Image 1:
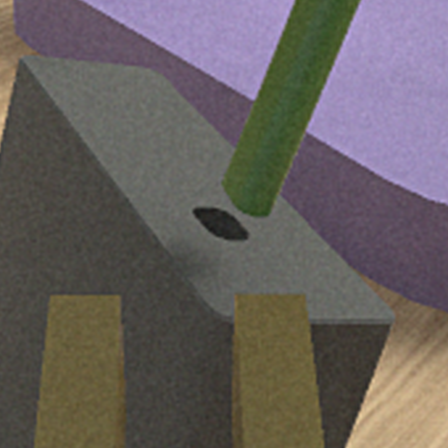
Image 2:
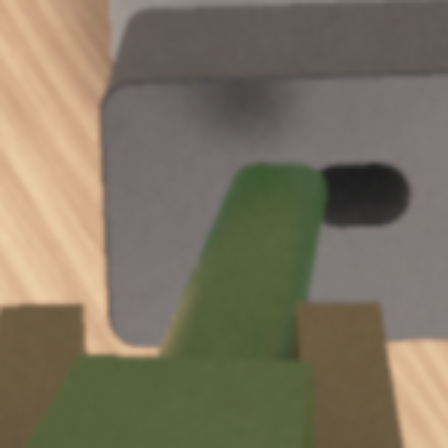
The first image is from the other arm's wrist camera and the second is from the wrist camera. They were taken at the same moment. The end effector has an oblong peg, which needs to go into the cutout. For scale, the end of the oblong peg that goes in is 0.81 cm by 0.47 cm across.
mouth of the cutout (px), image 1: [220, 223]
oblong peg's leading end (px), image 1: [245, 197]
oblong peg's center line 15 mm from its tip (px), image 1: [292, 85]
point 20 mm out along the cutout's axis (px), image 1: [265, 72]
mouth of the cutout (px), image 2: [358, 195]
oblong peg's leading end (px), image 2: [278, 190]
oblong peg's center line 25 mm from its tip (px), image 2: [250, 282]
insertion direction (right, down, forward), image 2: [0.01, -0.18, 0.98]
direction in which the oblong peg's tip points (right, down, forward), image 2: [0.14, -0.21, 0.97]
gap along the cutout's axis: 7.2 mm
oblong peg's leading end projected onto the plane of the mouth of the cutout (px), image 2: [273, 171]
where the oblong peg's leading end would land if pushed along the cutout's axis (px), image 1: [229, 252]
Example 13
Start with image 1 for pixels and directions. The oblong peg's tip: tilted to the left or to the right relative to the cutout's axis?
left
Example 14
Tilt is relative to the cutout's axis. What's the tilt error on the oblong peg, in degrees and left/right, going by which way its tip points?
5° left
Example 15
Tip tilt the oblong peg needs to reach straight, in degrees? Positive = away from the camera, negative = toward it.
-6°
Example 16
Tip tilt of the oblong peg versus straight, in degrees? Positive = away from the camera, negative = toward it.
+6°
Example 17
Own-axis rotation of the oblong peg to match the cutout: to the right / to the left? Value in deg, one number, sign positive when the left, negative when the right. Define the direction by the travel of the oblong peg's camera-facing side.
-1
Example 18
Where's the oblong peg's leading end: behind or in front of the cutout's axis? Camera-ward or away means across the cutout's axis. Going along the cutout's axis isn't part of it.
in front
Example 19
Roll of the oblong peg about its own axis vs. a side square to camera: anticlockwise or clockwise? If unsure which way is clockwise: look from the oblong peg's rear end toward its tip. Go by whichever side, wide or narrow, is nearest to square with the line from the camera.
anticlockwise
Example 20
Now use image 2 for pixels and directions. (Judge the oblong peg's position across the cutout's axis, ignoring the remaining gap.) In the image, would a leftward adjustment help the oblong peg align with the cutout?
No
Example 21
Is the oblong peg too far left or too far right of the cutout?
left
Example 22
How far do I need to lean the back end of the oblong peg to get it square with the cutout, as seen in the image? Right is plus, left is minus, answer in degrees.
8°
